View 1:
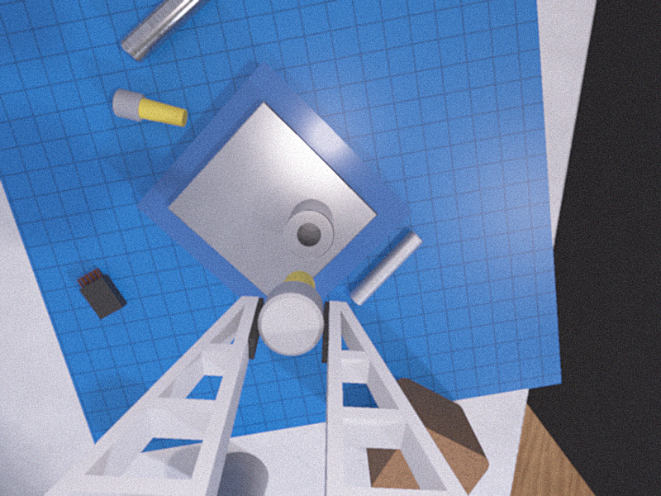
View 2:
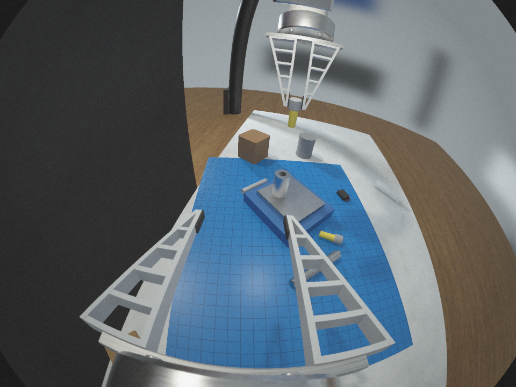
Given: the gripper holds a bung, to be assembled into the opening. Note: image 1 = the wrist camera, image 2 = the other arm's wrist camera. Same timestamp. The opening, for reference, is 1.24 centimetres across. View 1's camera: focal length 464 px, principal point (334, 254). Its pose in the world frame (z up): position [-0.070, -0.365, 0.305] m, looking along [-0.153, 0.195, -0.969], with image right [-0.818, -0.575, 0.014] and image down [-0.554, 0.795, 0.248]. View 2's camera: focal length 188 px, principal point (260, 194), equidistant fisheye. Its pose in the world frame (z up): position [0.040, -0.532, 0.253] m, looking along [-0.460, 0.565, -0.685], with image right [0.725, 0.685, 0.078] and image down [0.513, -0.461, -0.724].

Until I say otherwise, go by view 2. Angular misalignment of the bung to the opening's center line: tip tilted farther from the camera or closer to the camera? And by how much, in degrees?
4° farther
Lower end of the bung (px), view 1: (299, 285)
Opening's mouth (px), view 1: (308, 234)
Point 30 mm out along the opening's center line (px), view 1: (306, 248)
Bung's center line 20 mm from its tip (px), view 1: (295, 302)
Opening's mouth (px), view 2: (282, 173)
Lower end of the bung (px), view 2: (291, 126)
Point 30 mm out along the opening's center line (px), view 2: (285, 158)
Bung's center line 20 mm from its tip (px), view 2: (293, 113)
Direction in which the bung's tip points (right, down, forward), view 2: [-0.06, 0.68, 0.73]
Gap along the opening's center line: 83.8 mm
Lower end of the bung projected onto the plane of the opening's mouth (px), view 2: (282, 173)
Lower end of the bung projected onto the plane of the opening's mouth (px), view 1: (309, 234)
